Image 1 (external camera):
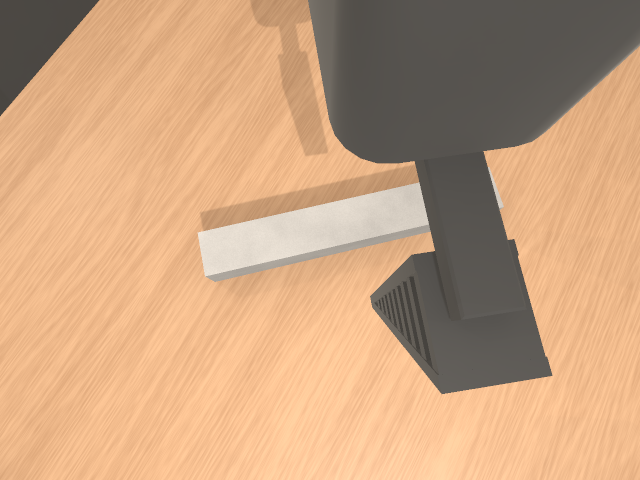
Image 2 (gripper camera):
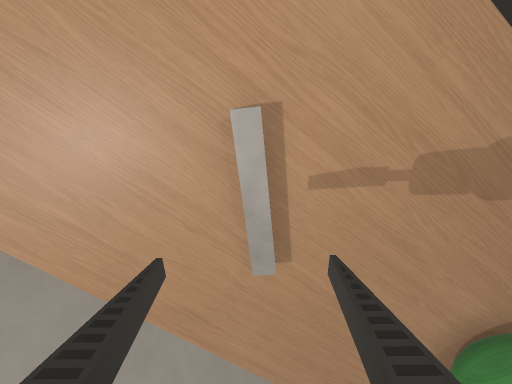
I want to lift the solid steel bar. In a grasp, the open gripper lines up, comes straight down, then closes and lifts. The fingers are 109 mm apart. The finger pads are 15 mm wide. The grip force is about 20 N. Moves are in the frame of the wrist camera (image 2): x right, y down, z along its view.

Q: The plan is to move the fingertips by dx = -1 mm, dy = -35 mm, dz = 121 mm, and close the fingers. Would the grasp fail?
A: No

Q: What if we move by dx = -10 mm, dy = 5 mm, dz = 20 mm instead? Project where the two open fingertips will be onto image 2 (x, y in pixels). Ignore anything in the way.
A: [161, 265] and [306, 263]

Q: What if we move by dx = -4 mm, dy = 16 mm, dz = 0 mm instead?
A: [157, 291] and [321, 289]
